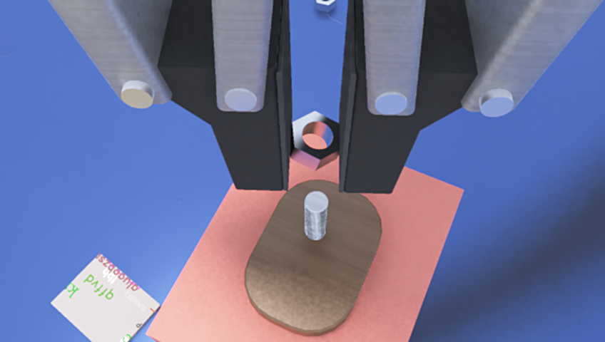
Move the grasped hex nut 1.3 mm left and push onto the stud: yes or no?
No. That move goes the wrong way. Tilt the grasped hex nut's rear end 12 degrees left, pivoting on its bottom. Shift the grasped hex nut 1.3 mm right. Then slide it straight on.
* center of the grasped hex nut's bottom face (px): (312, 147)
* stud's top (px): (316, 201)
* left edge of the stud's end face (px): (304, 201)
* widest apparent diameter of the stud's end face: 23 px
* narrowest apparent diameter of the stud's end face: 21 px
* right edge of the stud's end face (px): (328, 201)
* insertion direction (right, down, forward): [0.01, 0.46, 0.89]
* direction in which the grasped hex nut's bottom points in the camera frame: [-0.19, 0.43, 0.88]
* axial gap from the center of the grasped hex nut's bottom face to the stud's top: 27.0 mm
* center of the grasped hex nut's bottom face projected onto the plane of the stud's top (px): (311, 201)
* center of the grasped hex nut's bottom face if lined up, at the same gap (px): (318, 147)
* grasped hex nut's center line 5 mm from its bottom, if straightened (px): (312, 134)
